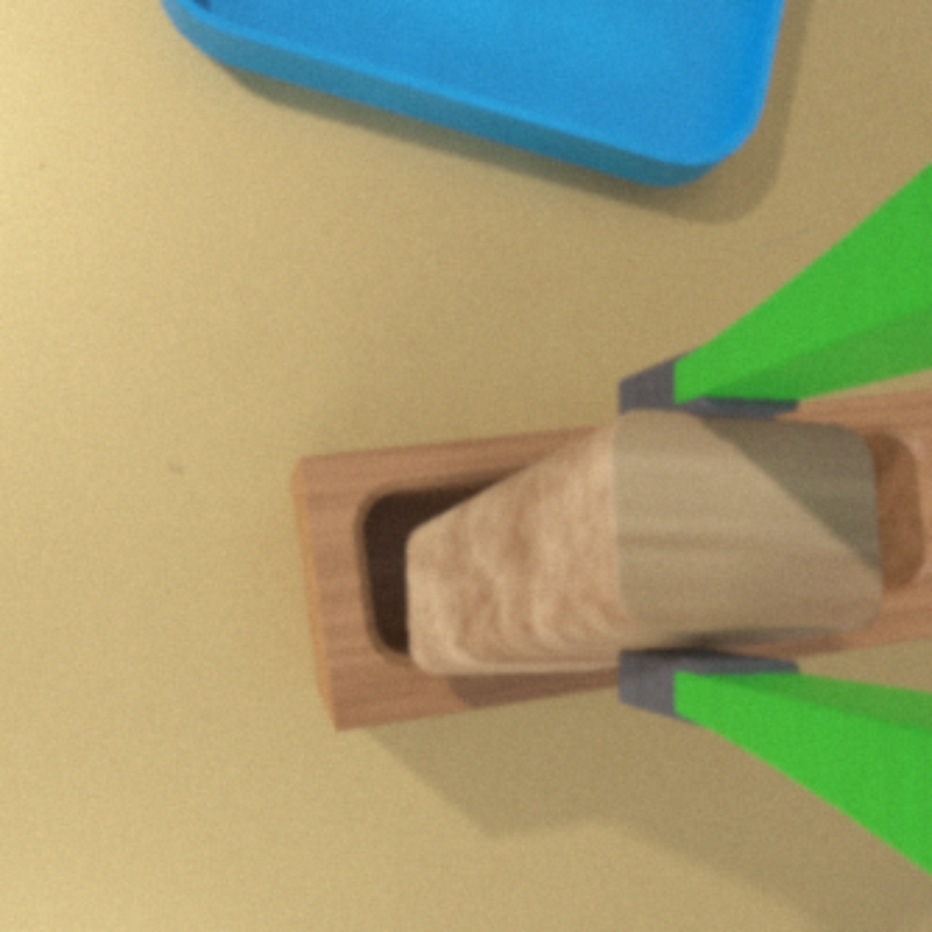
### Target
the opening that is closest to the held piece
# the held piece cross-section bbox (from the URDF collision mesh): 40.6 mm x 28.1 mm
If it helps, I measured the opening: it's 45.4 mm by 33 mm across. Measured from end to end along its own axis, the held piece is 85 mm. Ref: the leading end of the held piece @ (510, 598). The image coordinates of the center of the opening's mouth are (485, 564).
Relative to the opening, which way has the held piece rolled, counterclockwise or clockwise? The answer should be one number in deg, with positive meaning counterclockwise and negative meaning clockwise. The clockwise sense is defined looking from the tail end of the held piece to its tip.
-7
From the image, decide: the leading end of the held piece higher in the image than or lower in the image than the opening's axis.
Lower
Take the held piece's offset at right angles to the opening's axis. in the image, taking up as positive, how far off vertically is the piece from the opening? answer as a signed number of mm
-6.5 mm
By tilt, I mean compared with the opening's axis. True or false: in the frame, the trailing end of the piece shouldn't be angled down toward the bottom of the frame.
False
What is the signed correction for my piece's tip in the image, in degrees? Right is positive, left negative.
10°
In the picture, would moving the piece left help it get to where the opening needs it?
Yes
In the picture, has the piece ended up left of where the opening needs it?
No
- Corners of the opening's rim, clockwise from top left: (358, 494), (585, 468), (605, 631), (380, 664)
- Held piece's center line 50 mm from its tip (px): (629, 561)
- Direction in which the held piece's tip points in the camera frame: [-0.40, 0.14, 0.91]
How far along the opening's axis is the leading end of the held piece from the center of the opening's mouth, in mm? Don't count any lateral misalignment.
Hard to tell from nearly end-on: roughly 0 to 24 mm. A look from the side would help.
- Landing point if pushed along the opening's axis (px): (501, 597)
